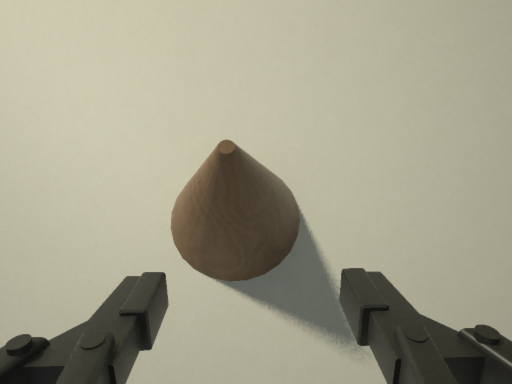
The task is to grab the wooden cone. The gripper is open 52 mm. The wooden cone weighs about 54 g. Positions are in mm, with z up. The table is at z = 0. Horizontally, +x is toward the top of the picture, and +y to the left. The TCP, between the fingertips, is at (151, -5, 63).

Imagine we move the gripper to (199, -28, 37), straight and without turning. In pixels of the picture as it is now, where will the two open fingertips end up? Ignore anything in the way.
(247, 190) and (364, 188)

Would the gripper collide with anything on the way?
Yes.

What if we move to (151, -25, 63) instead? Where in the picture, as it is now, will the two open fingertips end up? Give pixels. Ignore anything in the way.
(233, 289) and (404, 285)

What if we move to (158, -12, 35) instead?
(204, 286) and (337, 283)

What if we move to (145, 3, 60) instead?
(138, 309) and (310, 306)

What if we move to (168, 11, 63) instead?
(124, 233) and (283, 231)

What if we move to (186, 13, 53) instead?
(137, 199) and (273, 196)

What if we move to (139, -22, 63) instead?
(220, 330) and (402, 327)

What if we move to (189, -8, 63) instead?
(187, 178) and (332, 176)
